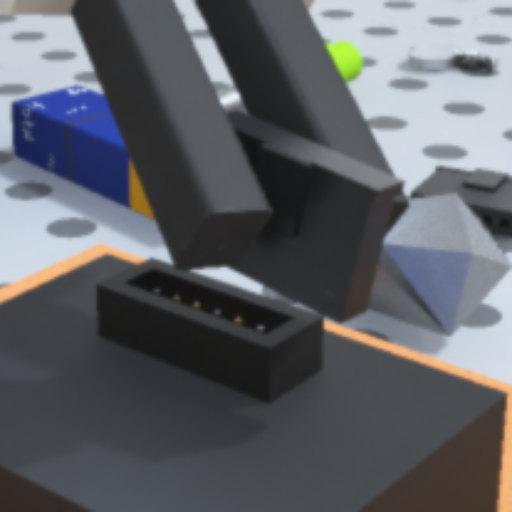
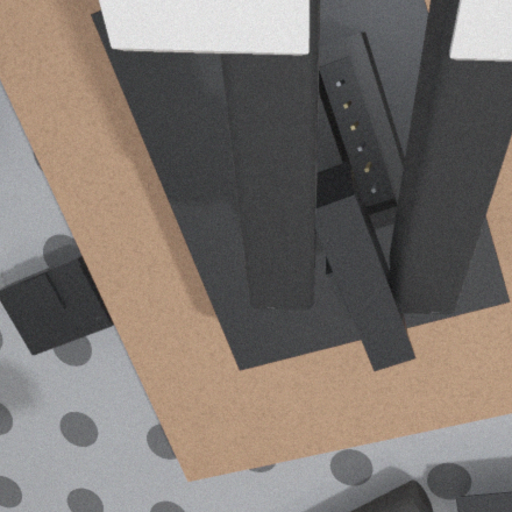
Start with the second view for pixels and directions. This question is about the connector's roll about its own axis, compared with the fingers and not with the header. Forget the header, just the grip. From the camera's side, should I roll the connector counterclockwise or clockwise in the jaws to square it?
clockwise
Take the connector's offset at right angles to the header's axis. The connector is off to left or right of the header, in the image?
Right
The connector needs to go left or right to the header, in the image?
Left
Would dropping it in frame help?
No
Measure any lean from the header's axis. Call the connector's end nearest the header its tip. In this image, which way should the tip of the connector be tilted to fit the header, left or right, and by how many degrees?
Right, 9 degrees
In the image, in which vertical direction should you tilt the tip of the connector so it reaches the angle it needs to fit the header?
Down
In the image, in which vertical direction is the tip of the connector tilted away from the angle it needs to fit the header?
Up
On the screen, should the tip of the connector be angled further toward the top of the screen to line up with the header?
No
